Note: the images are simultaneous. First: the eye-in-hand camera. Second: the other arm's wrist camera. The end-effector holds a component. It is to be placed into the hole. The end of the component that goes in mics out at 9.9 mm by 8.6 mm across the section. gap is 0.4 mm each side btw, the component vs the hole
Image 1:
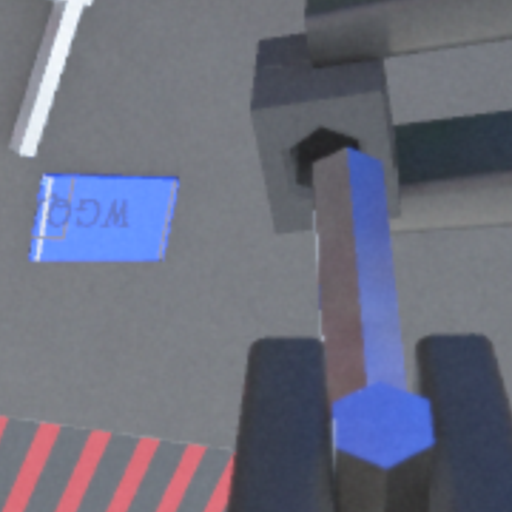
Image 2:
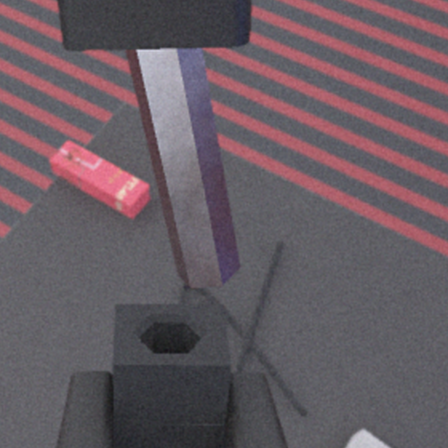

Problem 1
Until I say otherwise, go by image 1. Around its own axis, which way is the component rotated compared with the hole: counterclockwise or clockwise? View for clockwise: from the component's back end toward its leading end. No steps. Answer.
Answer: Clockwise
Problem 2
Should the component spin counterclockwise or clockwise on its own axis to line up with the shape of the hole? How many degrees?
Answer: 9° counterclockwise
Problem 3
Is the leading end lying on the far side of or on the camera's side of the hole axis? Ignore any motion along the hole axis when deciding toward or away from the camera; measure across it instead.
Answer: Camera's side
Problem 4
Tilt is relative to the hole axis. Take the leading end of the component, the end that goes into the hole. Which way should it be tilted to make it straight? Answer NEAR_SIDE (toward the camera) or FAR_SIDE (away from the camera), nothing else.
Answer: FAR_SIDE
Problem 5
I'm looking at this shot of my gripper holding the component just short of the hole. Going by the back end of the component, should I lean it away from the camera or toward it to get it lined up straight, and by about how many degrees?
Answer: Toward the camera, 13°
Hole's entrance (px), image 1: (326, 165)
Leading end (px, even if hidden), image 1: (346, 174)
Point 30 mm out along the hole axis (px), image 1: (324, 284)
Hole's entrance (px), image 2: (170, 333)
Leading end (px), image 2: (209, 274)
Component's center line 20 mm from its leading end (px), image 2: (185, 159)
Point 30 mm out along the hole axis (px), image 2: (176, 170)
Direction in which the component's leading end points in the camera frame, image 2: [0.25, 0.75, 0.61]
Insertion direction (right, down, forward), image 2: [0.02, 0.78, 0.63]
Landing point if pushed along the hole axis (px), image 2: (204, 345)
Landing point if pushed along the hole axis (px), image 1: (346, 124)
